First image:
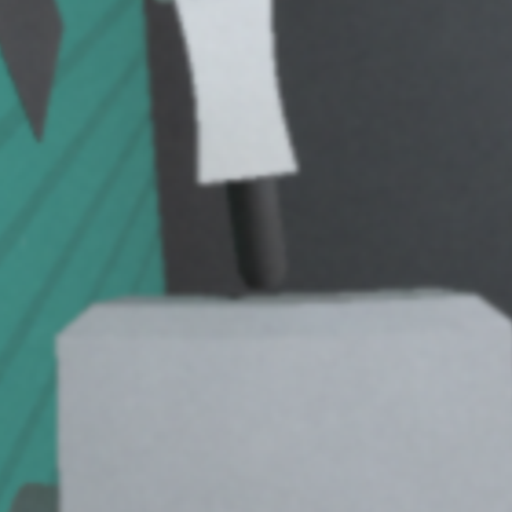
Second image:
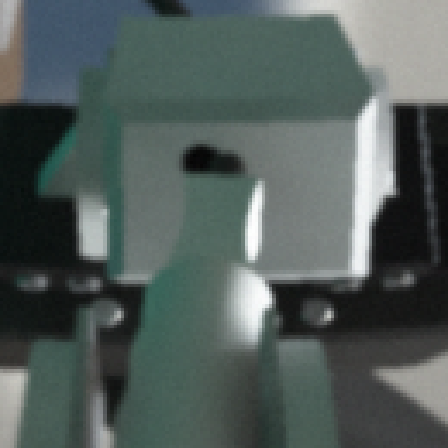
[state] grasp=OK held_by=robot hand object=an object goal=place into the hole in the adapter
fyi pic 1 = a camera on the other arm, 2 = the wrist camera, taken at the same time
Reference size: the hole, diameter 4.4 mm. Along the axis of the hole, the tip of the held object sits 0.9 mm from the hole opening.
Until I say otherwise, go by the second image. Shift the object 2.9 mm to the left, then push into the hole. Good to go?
No. Swing the object's rear end 7° to the right and 9° toward the viewer, pivoting on its tip. Then make that move, and guide it straight in.
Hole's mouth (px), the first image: (227, 298)
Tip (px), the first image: (265, 285)
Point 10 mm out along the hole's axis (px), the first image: (225, 171)
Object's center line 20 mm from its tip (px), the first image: (230, 34)
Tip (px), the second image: (228, 161)
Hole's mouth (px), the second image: (201, 162)
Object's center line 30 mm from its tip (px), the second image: (199, 354)
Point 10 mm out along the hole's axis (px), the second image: (202, 203)
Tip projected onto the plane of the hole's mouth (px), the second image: (228, 158)
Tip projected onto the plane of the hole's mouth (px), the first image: (265, 297)
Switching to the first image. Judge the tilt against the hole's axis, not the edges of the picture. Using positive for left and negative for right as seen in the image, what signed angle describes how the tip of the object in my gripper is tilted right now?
-7°
